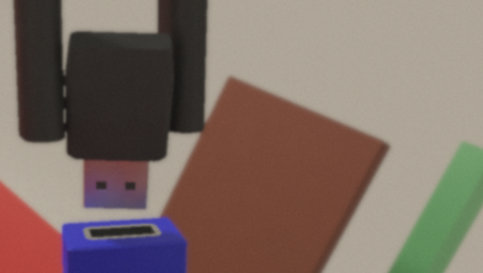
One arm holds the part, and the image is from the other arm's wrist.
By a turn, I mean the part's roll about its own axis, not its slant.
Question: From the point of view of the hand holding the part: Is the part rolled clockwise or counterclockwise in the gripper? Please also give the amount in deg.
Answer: 18° clockwise
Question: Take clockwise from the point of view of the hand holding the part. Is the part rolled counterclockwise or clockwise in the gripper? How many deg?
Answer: 18° clockwise
